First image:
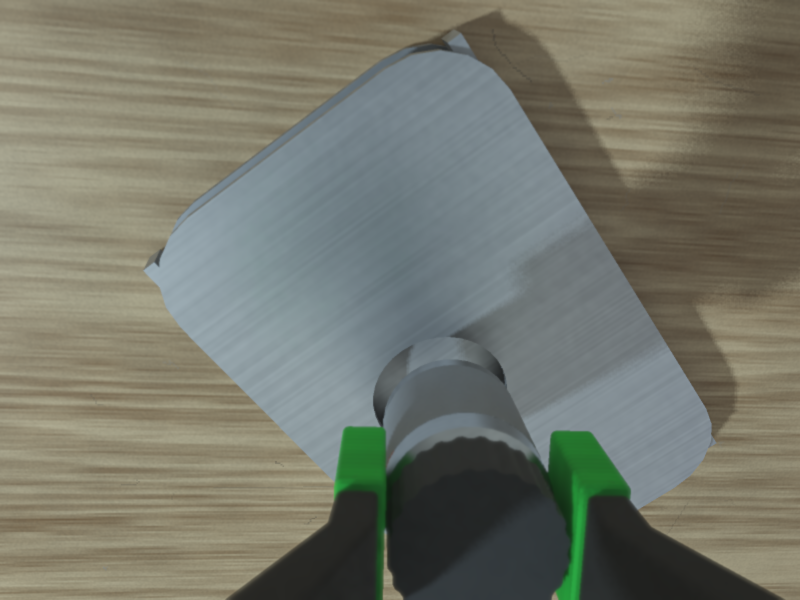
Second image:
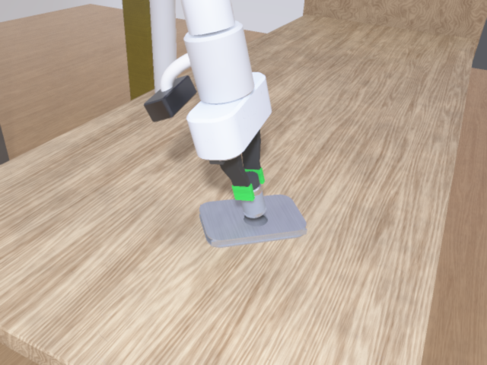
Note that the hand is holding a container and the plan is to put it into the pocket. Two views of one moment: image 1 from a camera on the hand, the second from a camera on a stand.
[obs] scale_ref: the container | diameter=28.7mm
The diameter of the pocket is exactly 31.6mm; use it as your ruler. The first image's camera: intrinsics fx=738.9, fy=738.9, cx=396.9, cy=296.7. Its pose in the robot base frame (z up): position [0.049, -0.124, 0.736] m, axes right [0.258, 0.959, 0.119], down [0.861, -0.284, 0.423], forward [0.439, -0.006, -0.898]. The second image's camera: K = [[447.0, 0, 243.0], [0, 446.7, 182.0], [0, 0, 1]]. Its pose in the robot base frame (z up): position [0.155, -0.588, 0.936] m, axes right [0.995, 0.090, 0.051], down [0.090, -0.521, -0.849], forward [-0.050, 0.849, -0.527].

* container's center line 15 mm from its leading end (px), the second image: (253, 202)
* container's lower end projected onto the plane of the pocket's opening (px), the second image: (254, 218)
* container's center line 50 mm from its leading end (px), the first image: (475, 541)
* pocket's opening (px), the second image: (255, 218)
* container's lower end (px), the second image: (255, 212)
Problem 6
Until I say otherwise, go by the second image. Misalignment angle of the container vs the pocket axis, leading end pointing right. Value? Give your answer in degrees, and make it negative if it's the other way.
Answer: 14
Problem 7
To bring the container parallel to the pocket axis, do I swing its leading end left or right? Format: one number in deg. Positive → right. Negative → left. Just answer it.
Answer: -14
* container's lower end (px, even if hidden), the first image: (449, 419)
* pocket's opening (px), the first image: (440, 397)
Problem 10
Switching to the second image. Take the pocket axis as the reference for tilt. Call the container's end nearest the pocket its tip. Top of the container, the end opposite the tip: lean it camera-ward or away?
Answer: Away
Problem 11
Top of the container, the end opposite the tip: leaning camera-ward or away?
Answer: Camera-ward
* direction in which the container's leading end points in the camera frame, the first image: [-0.01, -0.21, 0.98]
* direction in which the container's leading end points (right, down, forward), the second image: [0.20, 0.82, 0.53]
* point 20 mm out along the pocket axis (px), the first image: (457, 449)
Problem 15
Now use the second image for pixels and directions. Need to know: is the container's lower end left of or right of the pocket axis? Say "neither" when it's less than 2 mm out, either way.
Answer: neither
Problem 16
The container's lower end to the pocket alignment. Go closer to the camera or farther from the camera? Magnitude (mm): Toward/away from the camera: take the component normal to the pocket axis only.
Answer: closer, 0.3 mm
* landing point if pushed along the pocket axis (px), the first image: (440, 393)
